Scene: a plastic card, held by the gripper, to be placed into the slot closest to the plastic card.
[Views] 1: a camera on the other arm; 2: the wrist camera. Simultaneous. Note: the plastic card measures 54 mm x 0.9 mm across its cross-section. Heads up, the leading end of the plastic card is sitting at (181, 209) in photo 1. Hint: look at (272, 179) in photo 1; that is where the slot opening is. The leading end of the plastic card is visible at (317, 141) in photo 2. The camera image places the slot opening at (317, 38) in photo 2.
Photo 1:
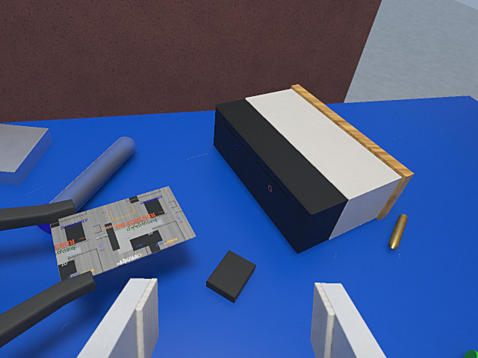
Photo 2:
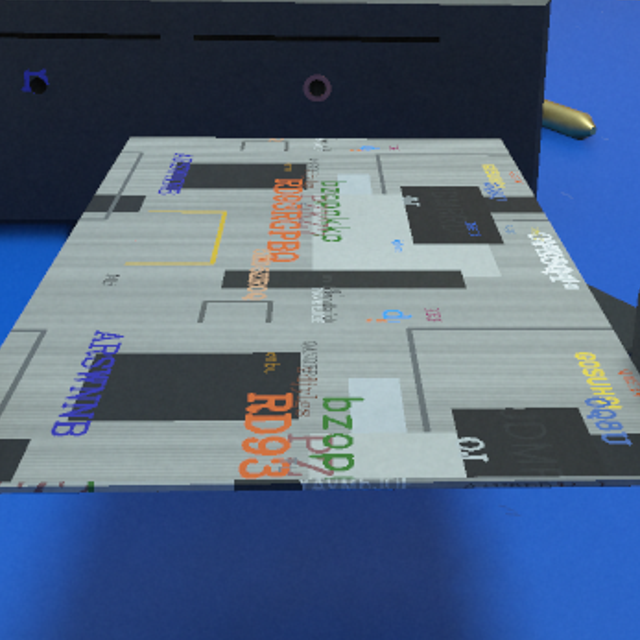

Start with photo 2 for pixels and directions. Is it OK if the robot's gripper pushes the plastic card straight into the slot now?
Yes. It's lined up and straight, so push it straight in.
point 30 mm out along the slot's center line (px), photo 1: (242, 189)
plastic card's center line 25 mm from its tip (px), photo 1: (148, 220)
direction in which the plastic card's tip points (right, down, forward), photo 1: [0.87, -0.28, 0.41]
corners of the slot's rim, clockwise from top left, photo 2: (198, 34), (435, 37), (435, 42), (198, 40)
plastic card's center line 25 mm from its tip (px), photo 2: (317, 197)
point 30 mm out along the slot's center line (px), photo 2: (317, 66)
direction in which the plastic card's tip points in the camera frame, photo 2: [-0.05, -0.33, 0.94]
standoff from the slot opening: 82.8 mm
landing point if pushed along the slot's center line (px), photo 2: (317, 38)
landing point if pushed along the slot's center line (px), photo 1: (272, 179)

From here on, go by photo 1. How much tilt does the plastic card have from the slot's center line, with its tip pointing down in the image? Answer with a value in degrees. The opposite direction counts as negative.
-0.1
